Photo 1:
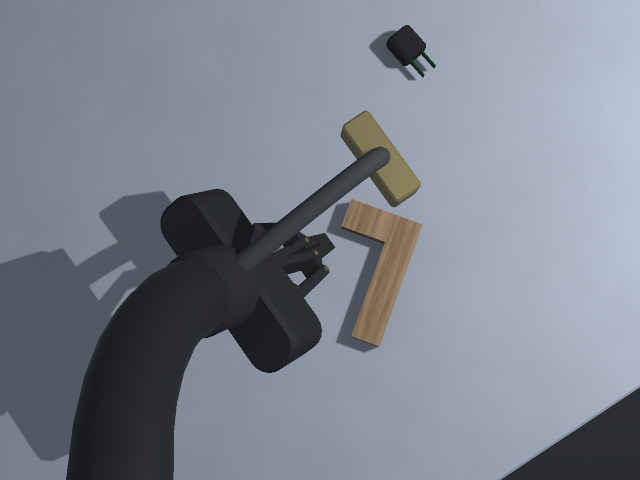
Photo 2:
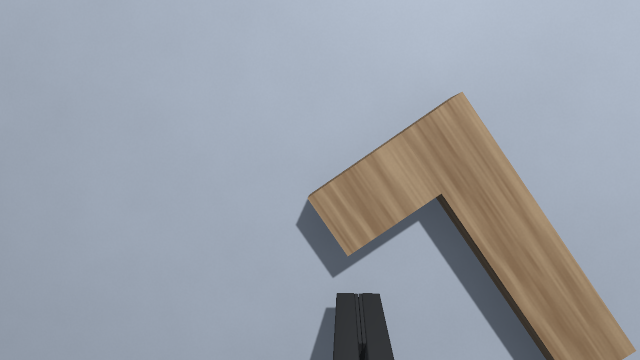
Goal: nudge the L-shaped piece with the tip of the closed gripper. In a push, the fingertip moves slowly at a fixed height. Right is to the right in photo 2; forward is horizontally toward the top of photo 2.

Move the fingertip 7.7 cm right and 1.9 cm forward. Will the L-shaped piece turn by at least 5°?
Yes.

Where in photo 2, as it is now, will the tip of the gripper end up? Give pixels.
(570, 258)

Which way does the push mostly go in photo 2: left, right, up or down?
right

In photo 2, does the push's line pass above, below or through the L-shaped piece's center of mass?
Below it
